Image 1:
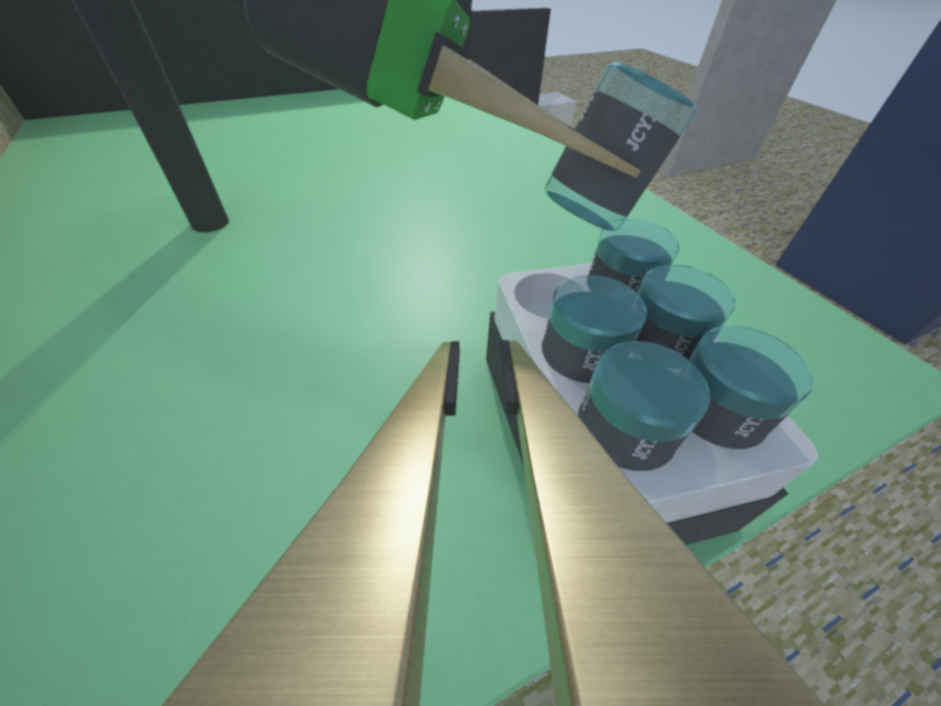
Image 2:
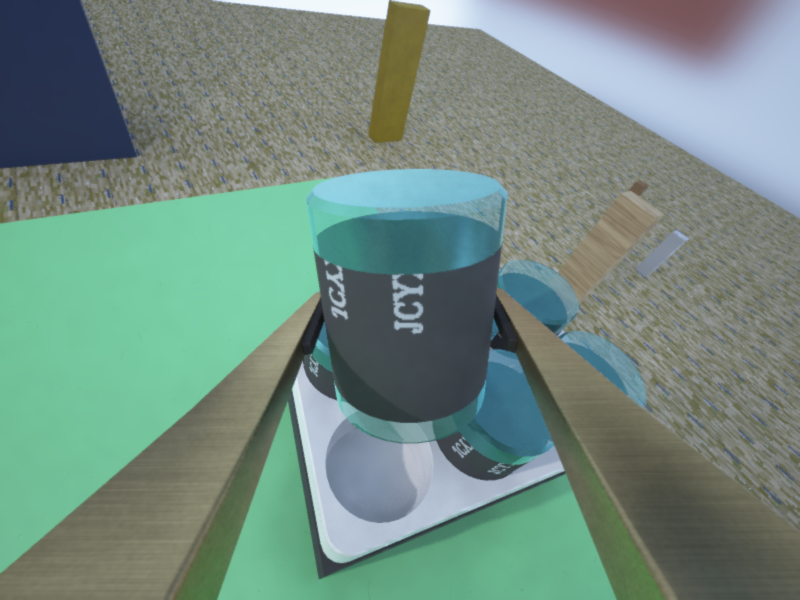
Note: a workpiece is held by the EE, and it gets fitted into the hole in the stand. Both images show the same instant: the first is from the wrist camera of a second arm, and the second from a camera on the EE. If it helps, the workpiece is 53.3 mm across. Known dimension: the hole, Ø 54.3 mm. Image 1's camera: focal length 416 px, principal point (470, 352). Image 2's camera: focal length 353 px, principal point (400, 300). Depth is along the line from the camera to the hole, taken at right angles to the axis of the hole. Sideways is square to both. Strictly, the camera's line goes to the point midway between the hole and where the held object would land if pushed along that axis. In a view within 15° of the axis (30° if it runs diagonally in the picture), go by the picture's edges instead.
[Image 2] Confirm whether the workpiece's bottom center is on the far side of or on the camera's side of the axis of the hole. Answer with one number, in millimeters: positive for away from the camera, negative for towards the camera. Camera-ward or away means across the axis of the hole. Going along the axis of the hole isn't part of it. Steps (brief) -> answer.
Image 2: bottom at (409, 386), hole at (380, 459)
Image 1: bottom at (580, 210), hole at (550, 294)
Let g be the gap along the axis, d the offset away from image 2's camera, and s the offset to the right in image 2
s ≈ -4.3 mm
In image 2 it looks 26.0 mm out along the axis: 0.31 g + 0.95 d + 0.03 s = 26.0
In image 1 it looks 54.2 mm out along the axis: 0.79 g - 0.2 d - 0.58 s = 54.2
Solving: g = 66.9 mm, d = 5.7 mm
Answer: 5.7
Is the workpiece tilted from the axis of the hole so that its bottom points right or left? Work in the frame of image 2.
Right
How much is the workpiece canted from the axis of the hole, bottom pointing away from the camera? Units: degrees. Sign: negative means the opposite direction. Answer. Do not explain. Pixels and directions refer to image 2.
-13
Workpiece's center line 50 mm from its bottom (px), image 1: (628, 128)
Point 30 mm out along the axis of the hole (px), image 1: (558, 260)
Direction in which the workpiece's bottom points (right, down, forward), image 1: [-0.41, 0.75, 0.53]
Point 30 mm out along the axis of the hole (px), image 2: (392, 439)
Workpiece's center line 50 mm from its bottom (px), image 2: (407, 260)
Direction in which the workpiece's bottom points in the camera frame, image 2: [0.03, 0.87, 0.49]
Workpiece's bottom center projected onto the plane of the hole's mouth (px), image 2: (379, 444)
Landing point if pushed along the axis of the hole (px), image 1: (560, 294)
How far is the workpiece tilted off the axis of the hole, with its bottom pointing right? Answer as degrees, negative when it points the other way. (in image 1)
-18
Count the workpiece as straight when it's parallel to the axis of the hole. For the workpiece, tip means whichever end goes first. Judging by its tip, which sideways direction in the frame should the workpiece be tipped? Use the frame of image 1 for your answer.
Right
